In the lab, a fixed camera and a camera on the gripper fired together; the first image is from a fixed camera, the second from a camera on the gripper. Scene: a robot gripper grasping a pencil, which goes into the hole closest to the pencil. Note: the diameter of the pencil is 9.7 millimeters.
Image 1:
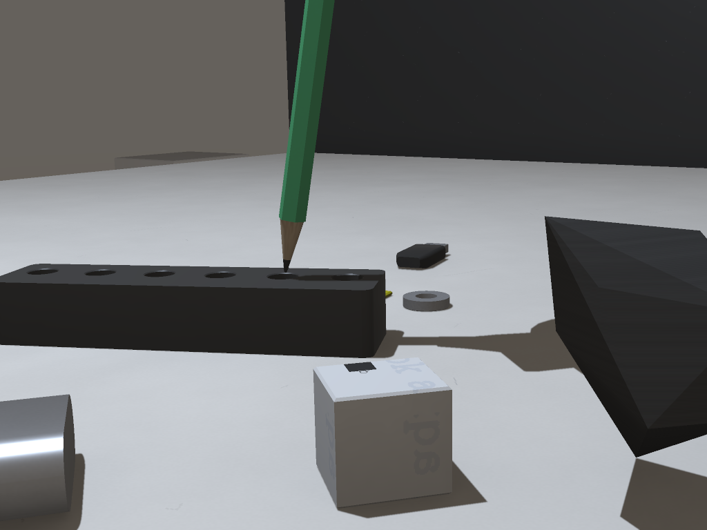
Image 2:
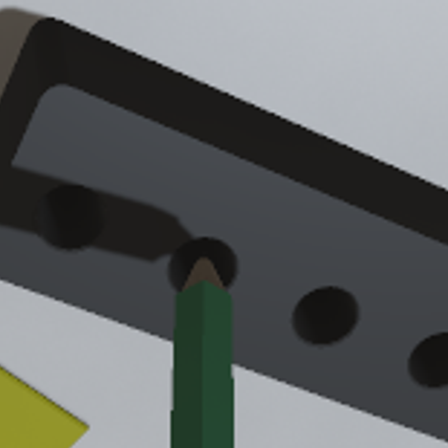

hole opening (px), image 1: (283, 275)
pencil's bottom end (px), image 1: (285, 272)
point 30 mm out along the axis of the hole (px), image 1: (279, 190)
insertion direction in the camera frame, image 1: [0.02, 0.98, 0.20]
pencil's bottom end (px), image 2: (204, 253)
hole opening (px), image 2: (202, 269)
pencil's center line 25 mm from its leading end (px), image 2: (203, 330)
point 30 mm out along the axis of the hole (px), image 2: (230, 377)
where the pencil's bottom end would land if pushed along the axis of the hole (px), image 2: (202, 246)
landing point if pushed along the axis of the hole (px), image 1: (285, 278)
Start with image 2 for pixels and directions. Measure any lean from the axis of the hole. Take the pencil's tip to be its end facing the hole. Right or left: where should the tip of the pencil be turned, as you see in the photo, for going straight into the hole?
left
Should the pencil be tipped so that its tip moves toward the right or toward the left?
Its tip should move toward the left.
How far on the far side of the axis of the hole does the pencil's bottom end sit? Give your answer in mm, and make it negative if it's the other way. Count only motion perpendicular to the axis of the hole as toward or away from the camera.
-4.0
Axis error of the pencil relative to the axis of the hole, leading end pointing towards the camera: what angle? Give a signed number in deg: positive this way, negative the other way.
-6.9
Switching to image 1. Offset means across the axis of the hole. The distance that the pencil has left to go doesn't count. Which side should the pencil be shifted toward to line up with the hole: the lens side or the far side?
the far side
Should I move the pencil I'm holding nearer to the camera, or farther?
I should move it farther.
